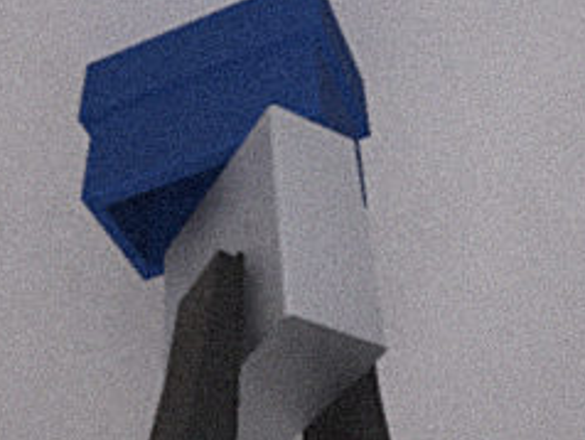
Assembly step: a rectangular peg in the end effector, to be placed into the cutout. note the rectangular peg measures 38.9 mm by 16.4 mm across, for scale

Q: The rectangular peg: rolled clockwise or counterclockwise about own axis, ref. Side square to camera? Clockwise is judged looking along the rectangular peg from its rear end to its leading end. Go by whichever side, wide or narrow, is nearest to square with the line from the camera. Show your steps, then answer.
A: Across its leading end, its midline runs from (212, 186) to (294, 219)
Square to the camera, that would run from (207, 205) to (301, 200)
So it's rolled about 32° clockwise
Final answer: clockwise

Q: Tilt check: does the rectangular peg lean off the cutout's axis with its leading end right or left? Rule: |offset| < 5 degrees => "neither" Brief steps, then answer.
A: Leading end at (254, 202)
30 mm back along its center line: (262, 338)
If it were straight, that would be at (256, 333)
The difference has a component of 6.4 px right
At about 6.51 px/mm, that's 6.4 / 6.51 = 1.0 mm
Its rear end leans asin(1.0 / 30) = 2° that way, so its leading end points left
Final answer: neither

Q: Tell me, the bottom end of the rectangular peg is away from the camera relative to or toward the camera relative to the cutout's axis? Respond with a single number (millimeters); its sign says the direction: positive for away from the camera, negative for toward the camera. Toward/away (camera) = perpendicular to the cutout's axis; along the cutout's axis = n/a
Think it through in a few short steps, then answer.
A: Leading end at (254, 202), cutout at (225, 204)
Gap along the axis ≈ 2.3 mm
Pushed straight in, it lands at (254, 194)
Its miss has a component of 10.7 px toward the camera
Scale that way ≈ 4.37 px/mm
Offset = 10.7 / 4.37 = 2.4 mm
Final answer: -2.4

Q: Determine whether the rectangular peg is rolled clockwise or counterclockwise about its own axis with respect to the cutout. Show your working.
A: Across its leading end, its midline runs from (212, 186) to (294, 219)
Matched to the cutout, that would run from (234, 170) to (273, 233)
So it's rolled about 36° counterclockwise
Final answer: counterclockwise

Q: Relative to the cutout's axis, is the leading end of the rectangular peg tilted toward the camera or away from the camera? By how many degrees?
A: toward, 2 degrees

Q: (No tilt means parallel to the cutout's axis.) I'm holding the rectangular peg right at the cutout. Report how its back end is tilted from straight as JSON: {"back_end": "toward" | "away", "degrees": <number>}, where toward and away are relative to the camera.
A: {"back_end": "away", "degrees": 2}

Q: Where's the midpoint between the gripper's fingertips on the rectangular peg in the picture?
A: (274, 301)

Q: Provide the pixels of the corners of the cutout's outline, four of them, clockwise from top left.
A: (102, 206), (311, 131), (346, 202), (149, 268)

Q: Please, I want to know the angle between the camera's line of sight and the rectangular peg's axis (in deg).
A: 43 degrees

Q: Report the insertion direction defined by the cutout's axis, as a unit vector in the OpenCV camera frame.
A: [-0.03, -0.77, 0.64]

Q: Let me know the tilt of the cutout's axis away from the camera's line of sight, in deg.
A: 41 degrees
